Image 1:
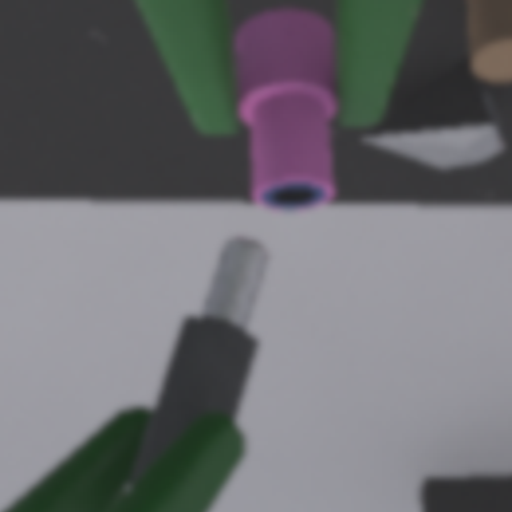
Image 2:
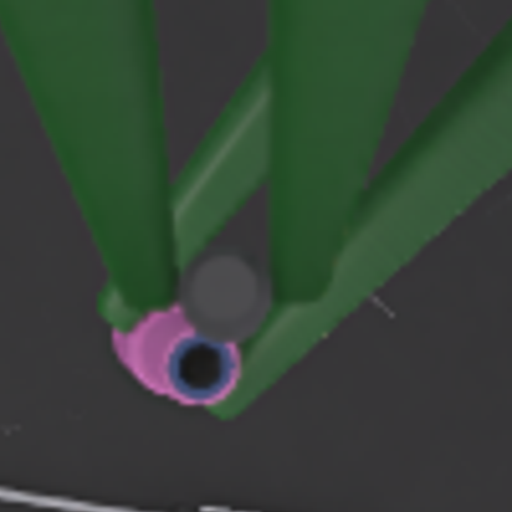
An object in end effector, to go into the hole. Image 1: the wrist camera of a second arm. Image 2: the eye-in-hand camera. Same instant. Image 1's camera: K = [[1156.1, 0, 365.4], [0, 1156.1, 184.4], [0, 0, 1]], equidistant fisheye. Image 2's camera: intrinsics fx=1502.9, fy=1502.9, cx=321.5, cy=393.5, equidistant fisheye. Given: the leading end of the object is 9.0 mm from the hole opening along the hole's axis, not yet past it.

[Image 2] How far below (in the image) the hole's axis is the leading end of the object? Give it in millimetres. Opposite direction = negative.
-8.9
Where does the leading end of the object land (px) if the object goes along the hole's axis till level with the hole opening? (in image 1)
(245, 174)
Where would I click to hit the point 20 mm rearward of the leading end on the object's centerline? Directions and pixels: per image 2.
(225, 298)
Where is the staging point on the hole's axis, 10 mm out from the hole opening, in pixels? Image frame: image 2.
(222, 383)
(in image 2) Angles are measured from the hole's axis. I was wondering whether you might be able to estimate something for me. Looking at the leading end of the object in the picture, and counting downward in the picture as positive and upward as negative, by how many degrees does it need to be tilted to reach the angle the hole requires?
-12°
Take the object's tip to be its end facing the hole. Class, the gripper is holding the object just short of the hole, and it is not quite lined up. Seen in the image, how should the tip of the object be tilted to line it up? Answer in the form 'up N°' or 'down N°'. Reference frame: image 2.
up 12°
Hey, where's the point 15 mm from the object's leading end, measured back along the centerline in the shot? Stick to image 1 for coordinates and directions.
(210, 364)
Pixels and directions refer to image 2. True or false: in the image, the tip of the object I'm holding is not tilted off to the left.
True
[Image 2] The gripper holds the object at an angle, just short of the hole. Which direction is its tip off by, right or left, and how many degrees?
Right, 15 degrees
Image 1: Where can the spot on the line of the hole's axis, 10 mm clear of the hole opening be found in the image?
(298, 270)
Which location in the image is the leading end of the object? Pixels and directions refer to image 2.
(225, 306)
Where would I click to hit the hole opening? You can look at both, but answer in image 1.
(293, 195)
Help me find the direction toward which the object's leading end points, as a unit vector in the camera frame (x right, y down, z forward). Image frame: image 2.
[-0.06, -0.01, 1.00]
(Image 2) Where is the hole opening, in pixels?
(201, 366)
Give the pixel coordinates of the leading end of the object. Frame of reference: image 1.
(248, 244)
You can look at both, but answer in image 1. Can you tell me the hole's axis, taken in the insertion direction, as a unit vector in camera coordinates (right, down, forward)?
[-0.08, -0.91, 0.42]
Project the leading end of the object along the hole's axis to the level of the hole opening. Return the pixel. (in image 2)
(206, 295)
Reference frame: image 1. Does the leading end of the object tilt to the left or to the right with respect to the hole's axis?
right
